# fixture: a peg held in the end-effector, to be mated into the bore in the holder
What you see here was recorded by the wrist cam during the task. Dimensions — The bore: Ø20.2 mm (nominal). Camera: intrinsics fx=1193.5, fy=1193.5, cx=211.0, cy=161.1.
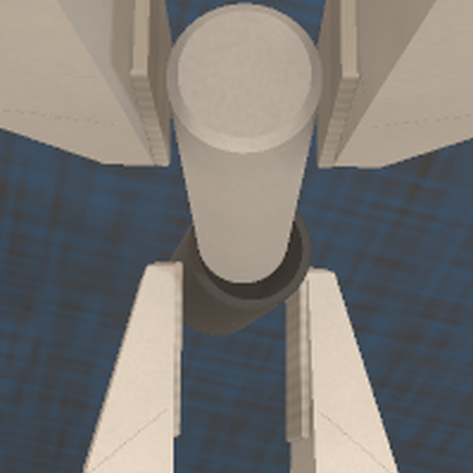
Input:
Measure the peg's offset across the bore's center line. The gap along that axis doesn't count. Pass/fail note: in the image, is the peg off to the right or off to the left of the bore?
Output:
Off to the left
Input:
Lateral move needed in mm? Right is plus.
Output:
2 mm
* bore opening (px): (250, 247)
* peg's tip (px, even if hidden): (242, 239)
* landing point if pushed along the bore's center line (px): (240, 242)
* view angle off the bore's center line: 13°
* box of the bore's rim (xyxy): [198, 196, 302, 299]
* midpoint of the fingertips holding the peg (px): (244, 105)
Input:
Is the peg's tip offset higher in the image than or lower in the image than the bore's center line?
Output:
higher
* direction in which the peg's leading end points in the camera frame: [0.02, 0.24, 0.97]
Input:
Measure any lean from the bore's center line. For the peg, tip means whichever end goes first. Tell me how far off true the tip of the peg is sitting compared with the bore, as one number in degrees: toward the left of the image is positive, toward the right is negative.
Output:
-9°
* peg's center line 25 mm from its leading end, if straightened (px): (265, 213)
